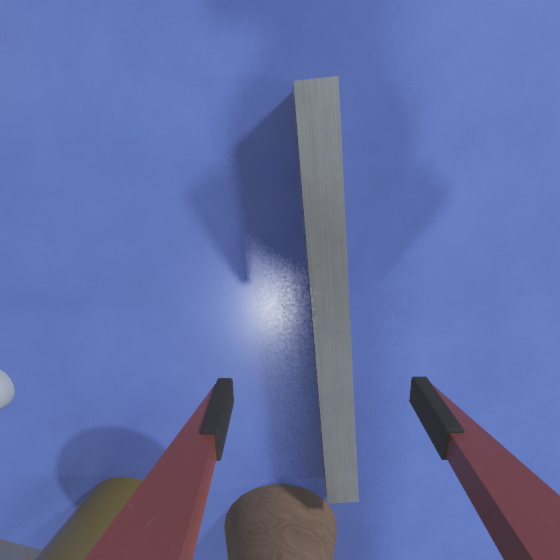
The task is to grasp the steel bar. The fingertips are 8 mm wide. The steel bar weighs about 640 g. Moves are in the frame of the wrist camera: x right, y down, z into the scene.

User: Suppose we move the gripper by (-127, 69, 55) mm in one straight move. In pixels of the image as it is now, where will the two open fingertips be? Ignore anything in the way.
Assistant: (10, 486) and (132, 485)

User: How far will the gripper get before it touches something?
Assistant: All the way

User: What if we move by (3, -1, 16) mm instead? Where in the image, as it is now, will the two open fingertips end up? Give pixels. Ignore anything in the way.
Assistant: (244, 376) and (401, 374)

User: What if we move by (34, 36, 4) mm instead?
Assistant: (323, 480) and (495, 479)

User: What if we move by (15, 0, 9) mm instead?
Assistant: (273, 383) and (438, 381)

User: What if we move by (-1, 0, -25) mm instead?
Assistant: (218, 417) and (437, 415)

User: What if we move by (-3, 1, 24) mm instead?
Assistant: (233, 375) and (382, 373)

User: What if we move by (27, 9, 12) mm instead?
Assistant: (302, 404) and (465, 402)

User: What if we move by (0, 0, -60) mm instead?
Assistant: (194, 483) and (521, 482)
